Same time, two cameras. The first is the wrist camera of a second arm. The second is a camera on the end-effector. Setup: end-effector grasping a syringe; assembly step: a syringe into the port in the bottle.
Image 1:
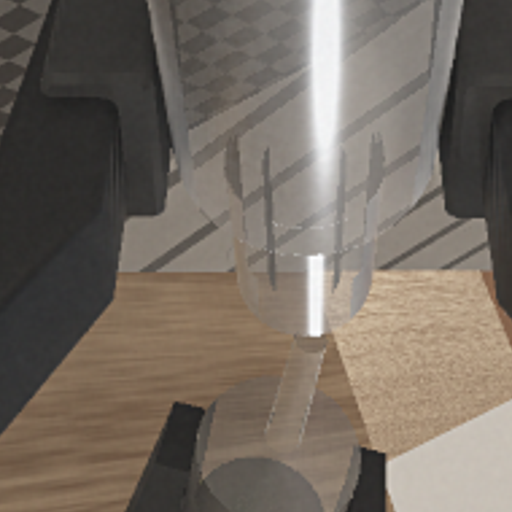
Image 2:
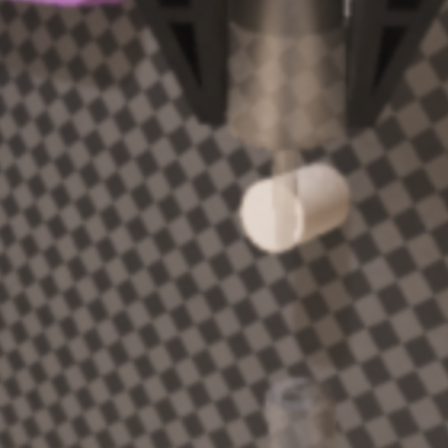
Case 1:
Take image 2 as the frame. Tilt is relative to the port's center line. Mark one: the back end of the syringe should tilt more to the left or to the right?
left
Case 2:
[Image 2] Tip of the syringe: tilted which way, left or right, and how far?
6° to the left
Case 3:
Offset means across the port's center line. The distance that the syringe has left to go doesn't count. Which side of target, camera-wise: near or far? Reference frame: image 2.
Far.
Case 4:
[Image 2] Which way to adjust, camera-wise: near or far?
Near.
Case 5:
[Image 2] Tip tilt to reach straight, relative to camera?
14° toward the camera.
